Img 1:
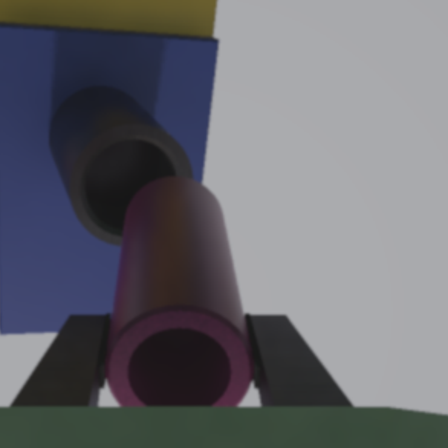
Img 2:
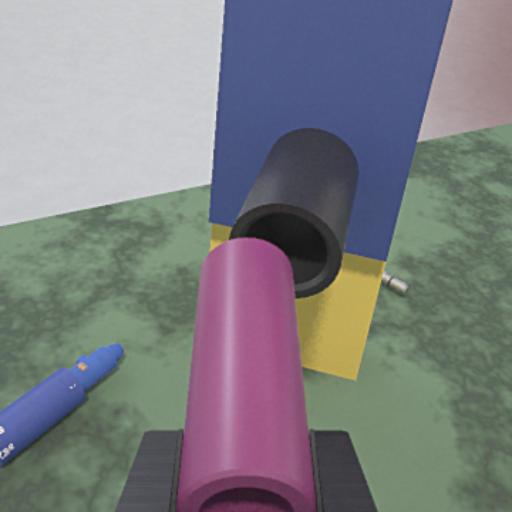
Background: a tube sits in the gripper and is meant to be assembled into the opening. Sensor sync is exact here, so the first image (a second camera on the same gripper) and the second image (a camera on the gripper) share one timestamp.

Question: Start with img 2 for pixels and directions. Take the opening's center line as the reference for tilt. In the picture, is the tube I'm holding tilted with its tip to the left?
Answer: Yes
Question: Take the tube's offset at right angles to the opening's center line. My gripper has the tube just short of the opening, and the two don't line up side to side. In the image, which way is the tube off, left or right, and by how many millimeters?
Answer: Left, 8 mm
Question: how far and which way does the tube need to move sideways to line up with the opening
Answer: 8 mm right
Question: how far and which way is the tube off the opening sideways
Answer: 8 mm left
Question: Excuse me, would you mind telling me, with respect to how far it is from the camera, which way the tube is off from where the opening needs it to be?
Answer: Too near the camera
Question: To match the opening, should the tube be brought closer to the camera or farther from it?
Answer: Farther
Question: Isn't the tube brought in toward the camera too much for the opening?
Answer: Yes
